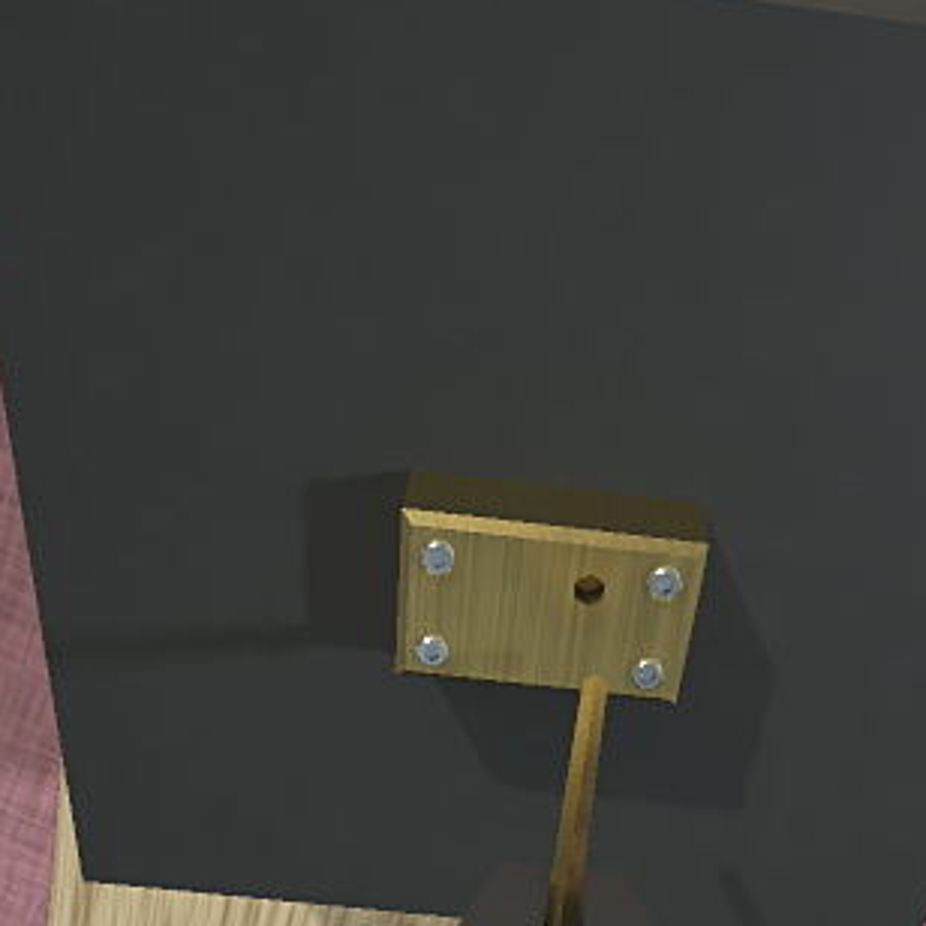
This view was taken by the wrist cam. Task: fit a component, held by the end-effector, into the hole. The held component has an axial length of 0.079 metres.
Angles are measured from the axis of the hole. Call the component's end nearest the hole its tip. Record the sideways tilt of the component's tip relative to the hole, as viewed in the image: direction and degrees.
Right, 4°
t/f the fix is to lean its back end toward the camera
false
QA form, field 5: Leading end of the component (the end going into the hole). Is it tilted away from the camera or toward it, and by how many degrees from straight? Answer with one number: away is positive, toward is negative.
5°
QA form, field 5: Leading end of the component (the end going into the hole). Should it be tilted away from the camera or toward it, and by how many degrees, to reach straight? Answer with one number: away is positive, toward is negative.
-5°
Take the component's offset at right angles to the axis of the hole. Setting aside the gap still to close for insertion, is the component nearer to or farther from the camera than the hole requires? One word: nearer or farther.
farther
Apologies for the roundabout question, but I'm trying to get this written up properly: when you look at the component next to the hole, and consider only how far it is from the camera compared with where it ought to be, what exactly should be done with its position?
Move it closer to the camera
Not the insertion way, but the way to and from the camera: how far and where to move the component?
9.4 mm closer to the camera
